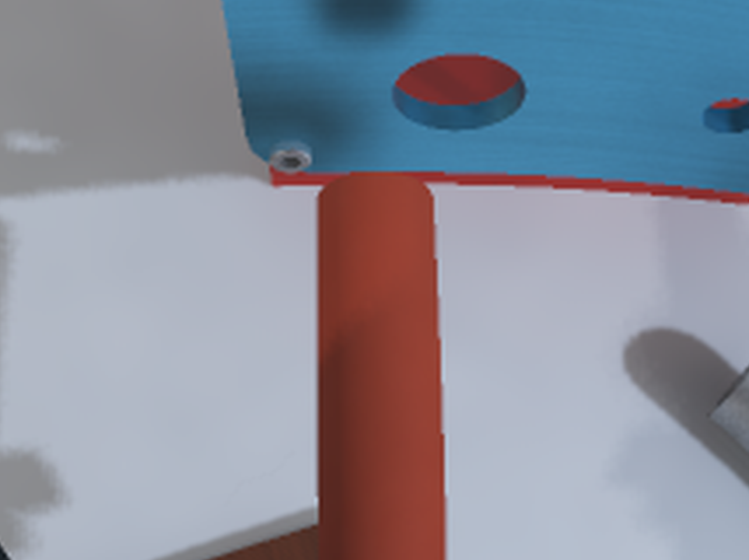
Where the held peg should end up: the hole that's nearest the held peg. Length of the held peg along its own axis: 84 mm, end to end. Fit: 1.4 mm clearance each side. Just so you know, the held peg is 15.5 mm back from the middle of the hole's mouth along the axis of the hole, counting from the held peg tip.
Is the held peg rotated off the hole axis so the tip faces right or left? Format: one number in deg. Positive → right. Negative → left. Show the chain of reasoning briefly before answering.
Tip at (375, 201)
30 mm back along its center line: (380, 442)
If it were straight, that would be at (383, 442)
The difference has a component of 3.3 px left
At about 9.37 px/mm, that's 3.3 / 9.37 = 0.4 mm
Its rear end leans asin(0.4 / 30) = 1° that way, so its tip points right
So: 1
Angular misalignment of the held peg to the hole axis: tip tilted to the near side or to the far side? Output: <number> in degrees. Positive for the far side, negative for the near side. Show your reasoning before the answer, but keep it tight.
Tip at (375, 201)
30 mm back along its center line: (380, 442)
If it were straight, that would be at (383, 442)
The difference has a component of 0.1 px to the near side
At about 2.74 px/mm, that's 0.1 / 2.74 = 0.0 mm
Its rear end leans asin(0.0 / 30) = 0° that way
So: 0
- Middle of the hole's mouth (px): (459, 94)
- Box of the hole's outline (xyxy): [391, 54, 526, 130]
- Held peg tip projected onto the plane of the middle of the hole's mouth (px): (370, 98)
